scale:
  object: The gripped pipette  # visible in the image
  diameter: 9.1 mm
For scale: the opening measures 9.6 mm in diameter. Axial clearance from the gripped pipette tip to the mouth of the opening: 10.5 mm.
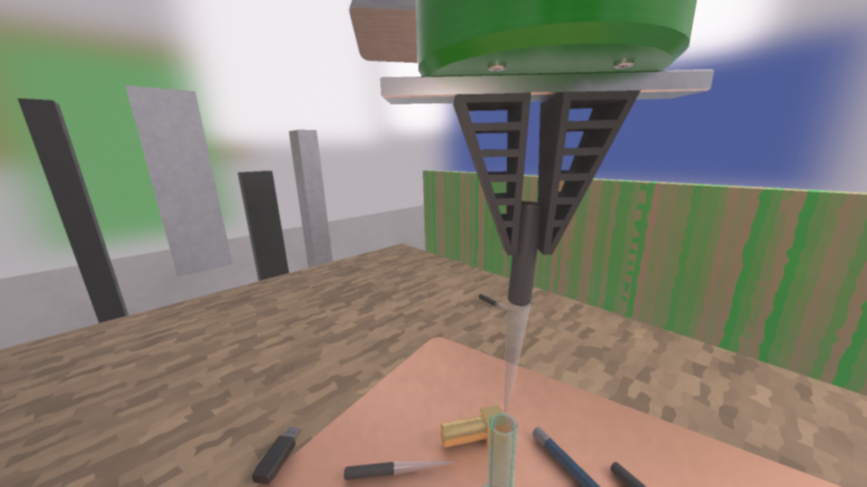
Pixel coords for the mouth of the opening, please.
(503, 423)
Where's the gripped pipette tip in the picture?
(505, 411)
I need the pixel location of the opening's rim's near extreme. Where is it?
(502, 433)
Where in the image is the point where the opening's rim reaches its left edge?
(492, 421)
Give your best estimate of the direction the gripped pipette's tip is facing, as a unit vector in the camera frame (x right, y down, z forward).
[-0.07, 0.98, 0.18]
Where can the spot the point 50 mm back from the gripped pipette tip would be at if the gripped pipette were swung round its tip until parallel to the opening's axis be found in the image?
(510, 305)
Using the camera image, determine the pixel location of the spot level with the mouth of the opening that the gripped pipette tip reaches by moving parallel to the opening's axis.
(504, 430)
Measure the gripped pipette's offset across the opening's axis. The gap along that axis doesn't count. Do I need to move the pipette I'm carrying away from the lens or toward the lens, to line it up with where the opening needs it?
I need to move it away from the lens.
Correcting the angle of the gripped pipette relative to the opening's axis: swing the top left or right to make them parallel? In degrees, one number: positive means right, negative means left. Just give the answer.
-3
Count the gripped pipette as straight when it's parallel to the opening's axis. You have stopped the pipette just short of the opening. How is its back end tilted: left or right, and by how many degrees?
Right, 3°
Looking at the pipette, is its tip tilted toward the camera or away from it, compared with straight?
toward
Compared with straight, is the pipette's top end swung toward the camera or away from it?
The top end is swung away from the camera.
